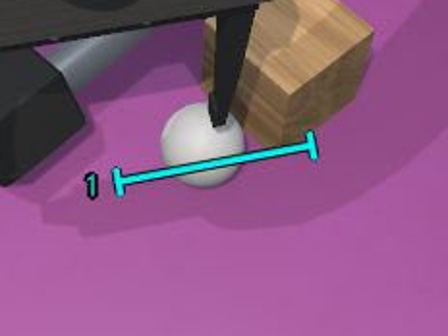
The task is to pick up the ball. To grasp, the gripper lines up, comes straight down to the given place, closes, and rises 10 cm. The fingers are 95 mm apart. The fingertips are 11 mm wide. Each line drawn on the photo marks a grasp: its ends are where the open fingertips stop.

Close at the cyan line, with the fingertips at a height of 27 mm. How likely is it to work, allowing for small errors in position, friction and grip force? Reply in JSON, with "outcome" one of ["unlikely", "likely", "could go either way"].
{"outcome": "unlikely"}
